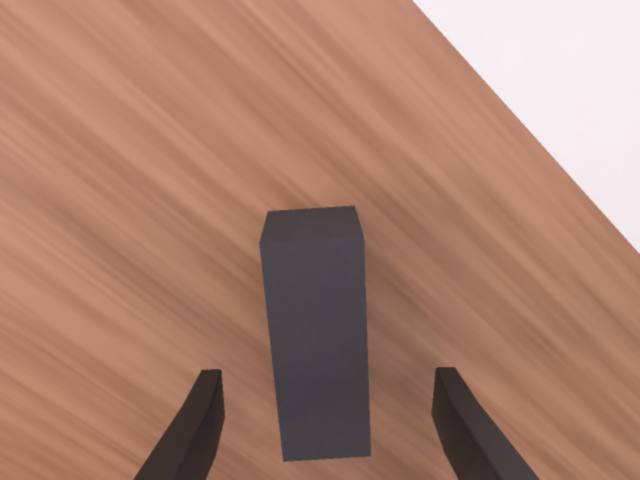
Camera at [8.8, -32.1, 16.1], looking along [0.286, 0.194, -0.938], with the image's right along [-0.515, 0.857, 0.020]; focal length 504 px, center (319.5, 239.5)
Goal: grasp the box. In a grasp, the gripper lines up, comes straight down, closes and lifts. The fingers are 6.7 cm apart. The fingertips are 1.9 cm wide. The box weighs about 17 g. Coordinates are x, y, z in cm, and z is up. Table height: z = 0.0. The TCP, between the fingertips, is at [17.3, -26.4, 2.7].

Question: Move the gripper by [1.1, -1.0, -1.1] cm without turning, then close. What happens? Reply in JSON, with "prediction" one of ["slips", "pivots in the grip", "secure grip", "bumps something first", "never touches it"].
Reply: {"prediction": "secure grip"}

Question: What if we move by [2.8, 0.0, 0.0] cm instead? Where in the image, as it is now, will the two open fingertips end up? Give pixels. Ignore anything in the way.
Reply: [184, 455] and [384, 452]
